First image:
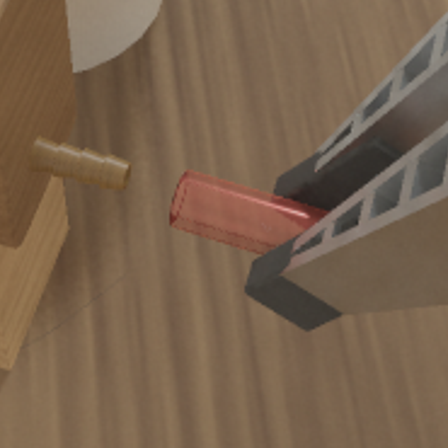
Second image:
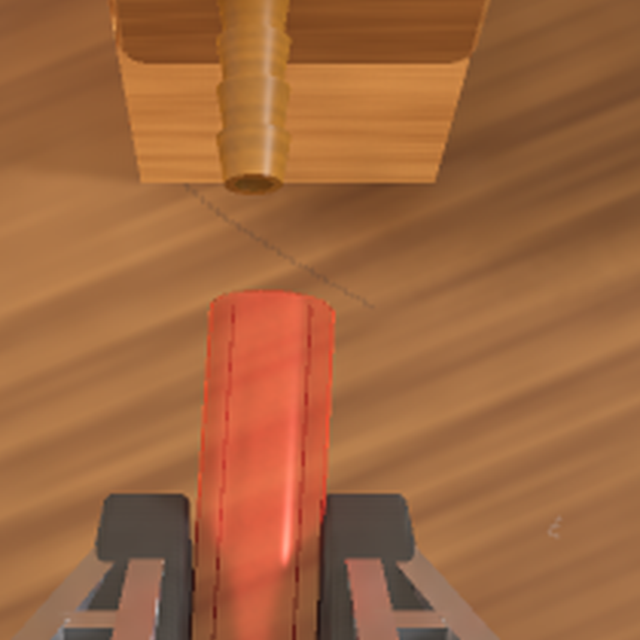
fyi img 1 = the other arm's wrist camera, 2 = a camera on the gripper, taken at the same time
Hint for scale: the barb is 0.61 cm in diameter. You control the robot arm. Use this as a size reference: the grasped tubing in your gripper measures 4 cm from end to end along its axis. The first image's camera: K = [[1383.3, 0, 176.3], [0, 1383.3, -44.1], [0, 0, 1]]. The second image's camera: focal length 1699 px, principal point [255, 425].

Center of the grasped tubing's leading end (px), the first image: [178, 197]
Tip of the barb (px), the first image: [127, 176]
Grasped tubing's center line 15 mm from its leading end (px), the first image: [260, 222]
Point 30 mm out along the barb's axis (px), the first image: [296, 218]
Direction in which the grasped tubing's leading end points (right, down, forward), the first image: [-0.94, -0.24, 0.24]
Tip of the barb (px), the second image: [253, 184]
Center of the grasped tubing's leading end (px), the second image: [272, 306]
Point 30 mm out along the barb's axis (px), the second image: [253, 552]
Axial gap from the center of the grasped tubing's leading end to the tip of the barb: 9 mm
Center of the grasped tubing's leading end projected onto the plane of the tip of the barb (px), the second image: [272, 206]
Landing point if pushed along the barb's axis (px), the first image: [131, 186]
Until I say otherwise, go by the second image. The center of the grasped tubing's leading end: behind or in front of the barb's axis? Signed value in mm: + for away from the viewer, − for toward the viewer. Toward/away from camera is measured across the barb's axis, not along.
5
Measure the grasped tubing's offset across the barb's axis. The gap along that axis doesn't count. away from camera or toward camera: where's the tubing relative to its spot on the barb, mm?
away from camera, 5 mm
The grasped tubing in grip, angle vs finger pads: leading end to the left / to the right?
Right
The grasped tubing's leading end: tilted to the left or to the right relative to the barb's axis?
Right
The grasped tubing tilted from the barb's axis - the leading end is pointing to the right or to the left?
Right
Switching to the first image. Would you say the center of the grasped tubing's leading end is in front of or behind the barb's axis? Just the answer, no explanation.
Behind
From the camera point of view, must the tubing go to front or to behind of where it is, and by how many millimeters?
To front, 5 mm
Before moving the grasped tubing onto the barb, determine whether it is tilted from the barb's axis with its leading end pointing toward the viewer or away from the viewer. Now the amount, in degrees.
2° away
